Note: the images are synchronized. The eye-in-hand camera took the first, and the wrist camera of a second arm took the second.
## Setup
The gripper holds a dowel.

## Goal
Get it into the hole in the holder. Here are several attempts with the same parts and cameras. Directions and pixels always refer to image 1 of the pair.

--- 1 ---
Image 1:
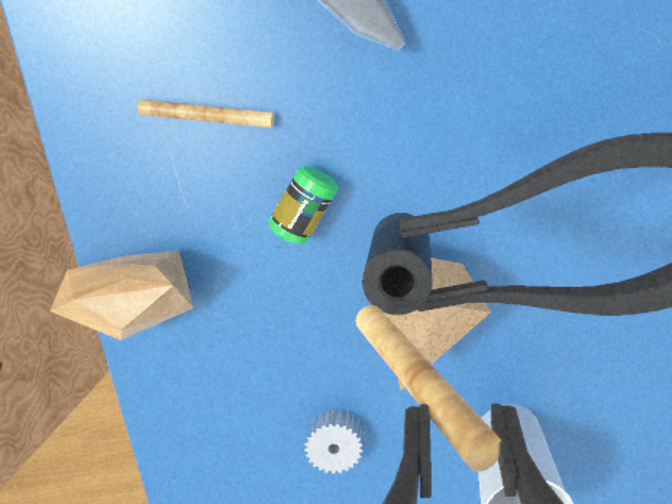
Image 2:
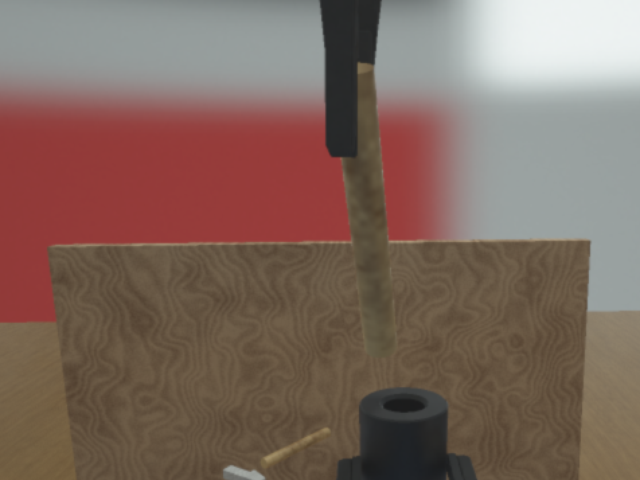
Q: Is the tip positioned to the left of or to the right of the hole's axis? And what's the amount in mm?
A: 6.8 mm left

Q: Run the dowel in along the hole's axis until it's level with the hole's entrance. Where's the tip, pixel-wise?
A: (372, 303)

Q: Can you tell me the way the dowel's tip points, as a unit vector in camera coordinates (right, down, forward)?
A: [-0.46, -0.26, 0.85]

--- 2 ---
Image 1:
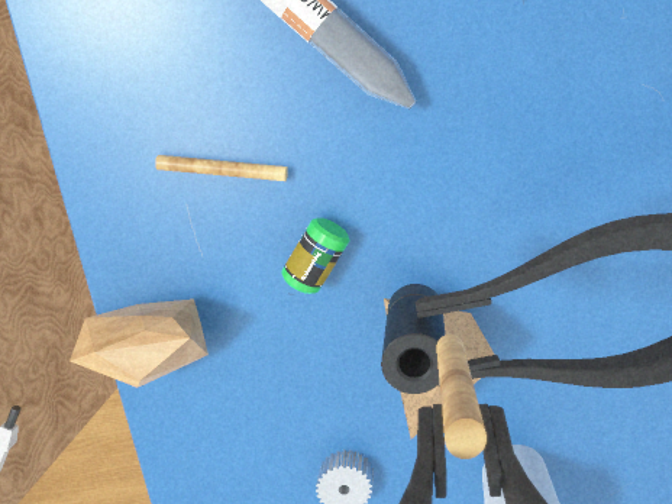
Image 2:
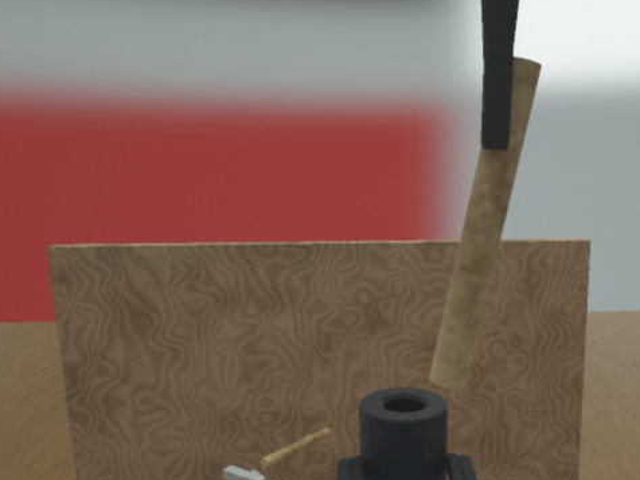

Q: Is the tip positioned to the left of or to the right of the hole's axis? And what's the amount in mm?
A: 11.4 mm right

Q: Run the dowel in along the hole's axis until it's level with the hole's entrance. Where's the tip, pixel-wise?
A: (448, 334)

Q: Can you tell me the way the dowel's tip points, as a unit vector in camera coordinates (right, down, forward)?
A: [-0.06, -0.06, 1.00]
